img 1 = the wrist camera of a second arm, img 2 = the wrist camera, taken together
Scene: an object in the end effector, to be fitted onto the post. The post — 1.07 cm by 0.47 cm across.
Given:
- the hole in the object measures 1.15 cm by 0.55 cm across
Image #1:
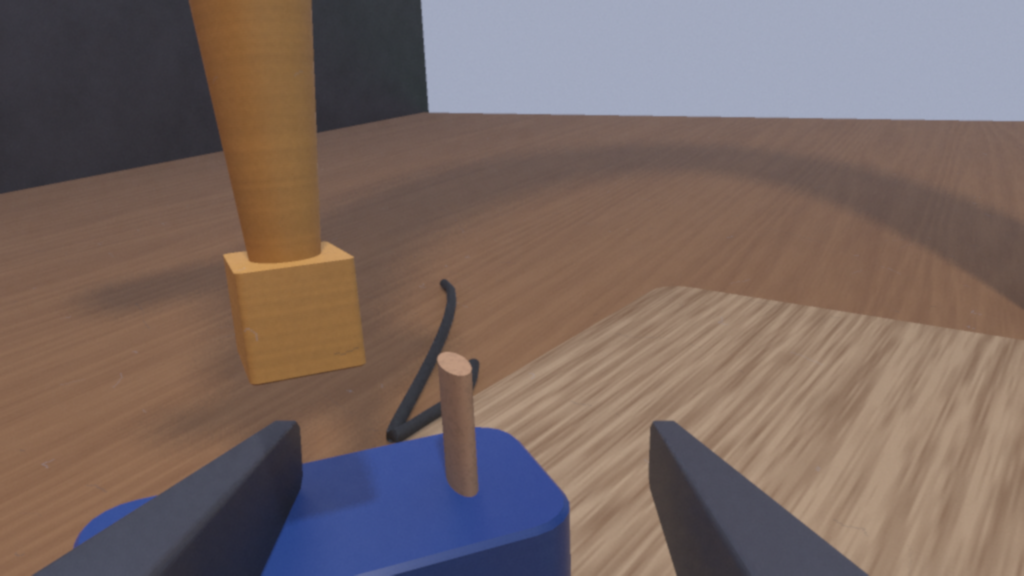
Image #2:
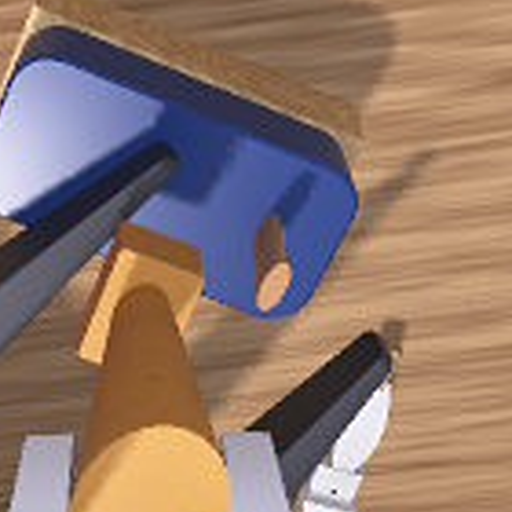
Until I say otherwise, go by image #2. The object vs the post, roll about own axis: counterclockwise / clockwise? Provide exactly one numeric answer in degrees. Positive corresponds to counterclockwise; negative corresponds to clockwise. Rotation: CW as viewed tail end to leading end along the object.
1.6

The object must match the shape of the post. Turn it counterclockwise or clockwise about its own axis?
Clockwise

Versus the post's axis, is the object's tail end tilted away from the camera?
No

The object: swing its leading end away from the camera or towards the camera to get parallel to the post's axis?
Towards

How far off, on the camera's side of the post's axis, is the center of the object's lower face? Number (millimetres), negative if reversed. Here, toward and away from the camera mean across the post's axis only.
5.8

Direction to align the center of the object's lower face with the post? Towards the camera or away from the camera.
Away

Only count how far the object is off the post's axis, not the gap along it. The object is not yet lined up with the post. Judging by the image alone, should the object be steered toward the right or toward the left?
Toward the right

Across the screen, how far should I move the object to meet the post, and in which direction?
24.8 mm to the right

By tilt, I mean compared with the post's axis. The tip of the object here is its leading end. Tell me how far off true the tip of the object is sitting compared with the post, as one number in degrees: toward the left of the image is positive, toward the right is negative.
3.1°

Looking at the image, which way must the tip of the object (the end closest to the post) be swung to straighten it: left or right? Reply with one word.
right

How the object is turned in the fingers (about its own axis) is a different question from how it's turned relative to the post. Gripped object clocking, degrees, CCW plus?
-22.3°

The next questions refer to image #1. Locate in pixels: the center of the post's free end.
(454, 363)

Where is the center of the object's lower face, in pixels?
(298, 357)

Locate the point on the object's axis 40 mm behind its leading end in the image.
(260, 71)

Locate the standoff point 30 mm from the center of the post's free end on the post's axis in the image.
(442, 181)

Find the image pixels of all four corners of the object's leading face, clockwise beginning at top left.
(236, 350), (337, 333), (368, 365), (250, 387)

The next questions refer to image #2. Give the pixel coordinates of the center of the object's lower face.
(139, 283)

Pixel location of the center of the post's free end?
(273, 287)

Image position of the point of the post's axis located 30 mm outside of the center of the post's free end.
(286, 374)

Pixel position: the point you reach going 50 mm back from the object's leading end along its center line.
(144, 419)

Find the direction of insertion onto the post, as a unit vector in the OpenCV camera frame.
[0.06, -0.37, 0.93]

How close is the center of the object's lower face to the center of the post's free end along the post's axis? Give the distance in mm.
7.9 mm

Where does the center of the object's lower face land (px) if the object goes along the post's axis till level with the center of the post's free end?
(141, 263)

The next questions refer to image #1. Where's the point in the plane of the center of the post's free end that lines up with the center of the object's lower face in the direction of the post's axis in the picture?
(305, 407)

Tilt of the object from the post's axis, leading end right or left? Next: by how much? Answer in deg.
Right, 1.0 degrees

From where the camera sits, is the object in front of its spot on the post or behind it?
in front

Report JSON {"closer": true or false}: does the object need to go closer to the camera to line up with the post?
{"closer": false}
